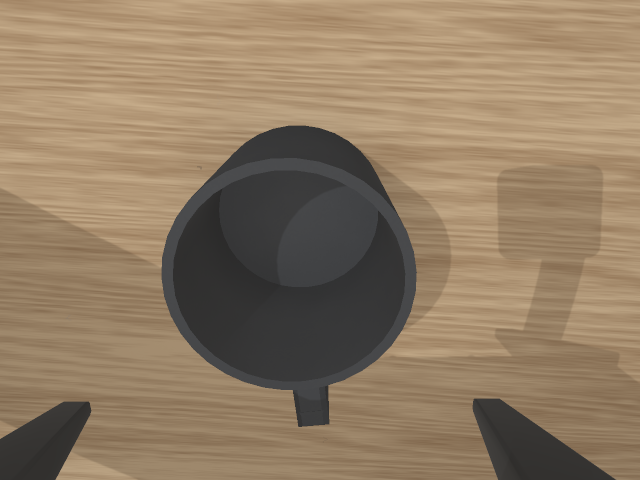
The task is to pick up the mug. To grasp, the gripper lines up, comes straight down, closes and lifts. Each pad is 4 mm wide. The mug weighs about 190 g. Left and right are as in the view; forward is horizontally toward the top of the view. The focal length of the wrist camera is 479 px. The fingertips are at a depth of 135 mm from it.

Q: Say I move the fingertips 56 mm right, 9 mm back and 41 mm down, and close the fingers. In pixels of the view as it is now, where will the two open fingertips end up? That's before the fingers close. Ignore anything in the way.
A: (297, 351) and (589, 349)

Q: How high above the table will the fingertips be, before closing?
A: 58 mm

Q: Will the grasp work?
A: No

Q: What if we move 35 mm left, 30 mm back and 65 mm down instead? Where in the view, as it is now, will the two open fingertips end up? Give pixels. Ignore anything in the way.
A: (89, 361) and (339, 360)

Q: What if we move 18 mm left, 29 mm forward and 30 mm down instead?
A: (61, 269) and (398, 266)

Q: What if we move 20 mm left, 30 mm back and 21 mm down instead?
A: (75, 436) and (387, 433)

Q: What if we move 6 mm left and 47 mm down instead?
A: (131, 322) and (419, 319)

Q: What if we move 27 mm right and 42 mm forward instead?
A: (168, 268) and (597, 264)

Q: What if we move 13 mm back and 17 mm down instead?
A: (120, 405) and (453, 403)

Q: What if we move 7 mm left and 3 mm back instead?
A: (67, 415) and (446, 413)

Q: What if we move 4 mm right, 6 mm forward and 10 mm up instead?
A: (84, 414) and (502, 410)
